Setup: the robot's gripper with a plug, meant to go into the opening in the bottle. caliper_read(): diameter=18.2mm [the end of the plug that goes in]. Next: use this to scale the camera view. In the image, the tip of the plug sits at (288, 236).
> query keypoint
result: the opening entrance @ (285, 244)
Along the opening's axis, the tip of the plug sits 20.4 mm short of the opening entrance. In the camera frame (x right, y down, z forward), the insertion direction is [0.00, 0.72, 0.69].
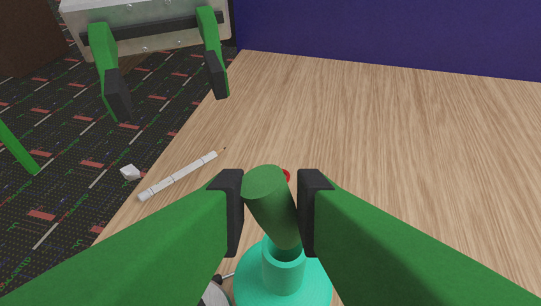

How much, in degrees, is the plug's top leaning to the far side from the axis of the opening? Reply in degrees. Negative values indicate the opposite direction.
6

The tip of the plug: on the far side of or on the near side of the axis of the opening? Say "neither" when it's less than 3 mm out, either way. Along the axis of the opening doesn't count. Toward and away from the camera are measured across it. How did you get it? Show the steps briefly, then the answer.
Bottom at (288, 236), opening at (285, 244)
Gap along the axis ≈ 20.4 mm
Pushed straight in, it lands at (286, 257)
Its miss has a component of 12.3 px to the near side
Scale that way ≈ 1.8 px/mm
Offset = 12.3 / 1.8 = 6.8 mm
Final answer: Near side

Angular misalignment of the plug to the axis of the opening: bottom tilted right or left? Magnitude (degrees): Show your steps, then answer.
Bottom at (288, 236)
30 mm back along its center line: (265, 192)
If it were straight, that would be at (291, 196)
The difference has a component of 26.2 px left
At about 2.52 px/mm, that's 26.2 / 2.52 = 10.4 mm
Its top leans asin(10.4 / 30) = 20° that way, so its bottom points right
Final answer: 20 degrees right

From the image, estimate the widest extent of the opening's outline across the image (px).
36

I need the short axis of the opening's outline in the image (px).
33

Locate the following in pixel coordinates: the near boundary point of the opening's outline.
(283, 262)

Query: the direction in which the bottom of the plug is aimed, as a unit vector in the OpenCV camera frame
[0.33, 0.76, 0.55]
